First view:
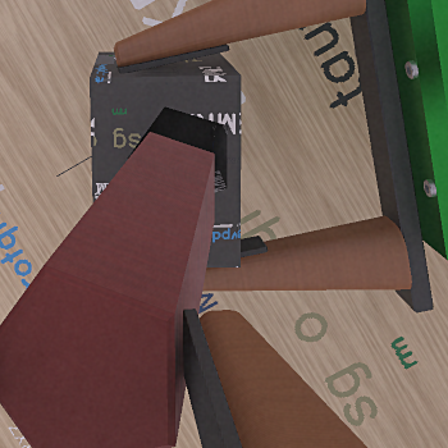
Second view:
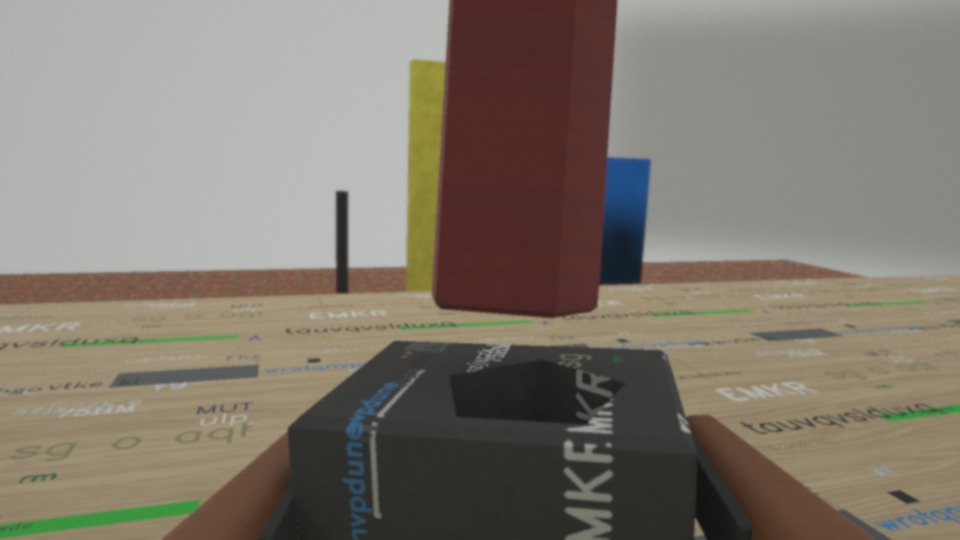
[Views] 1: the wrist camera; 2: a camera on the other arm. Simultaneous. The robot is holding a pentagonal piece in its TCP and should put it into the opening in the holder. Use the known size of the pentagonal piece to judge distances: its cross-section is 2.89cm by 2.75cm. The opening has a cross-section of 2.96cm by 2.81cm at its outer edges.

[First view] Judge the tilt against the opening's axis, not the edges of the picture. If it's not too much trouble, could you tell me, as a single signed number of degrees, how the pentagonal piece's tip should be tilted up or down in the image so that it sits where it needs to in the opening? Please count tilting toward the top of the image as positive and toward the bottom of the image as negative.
+3°
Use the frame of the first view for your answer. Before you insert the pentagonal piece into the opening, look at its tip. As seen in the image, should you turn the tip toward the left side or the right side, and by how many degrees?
The left side, 9 degrees
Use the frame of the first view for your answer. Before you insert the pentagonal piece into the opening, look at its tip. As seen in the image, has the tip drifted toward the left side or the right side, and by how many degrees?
The right side, 9 degrees
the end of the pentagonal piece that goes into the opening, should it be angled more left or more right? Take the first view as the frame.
left
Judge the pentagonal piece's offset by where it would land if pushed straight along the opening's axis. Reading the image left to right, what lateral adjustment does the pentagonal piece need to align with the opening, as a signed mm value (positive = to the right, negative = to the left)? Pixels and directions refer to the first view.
+4 mm
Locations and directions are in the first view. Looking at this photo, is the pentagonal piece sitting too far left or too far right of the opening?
It's sitting too far left.
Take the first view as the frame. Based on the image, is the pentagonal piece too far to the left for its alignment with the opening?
Yes
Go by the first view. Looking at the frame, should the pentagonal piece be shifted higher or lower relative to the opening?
Higher
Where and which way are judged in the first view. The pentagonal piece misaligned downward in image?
Yes
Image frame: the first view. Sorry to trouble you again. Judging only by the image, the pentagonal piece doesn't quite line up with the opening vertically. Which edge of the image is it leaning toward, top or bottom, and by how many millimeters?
Bottom, 5 mm
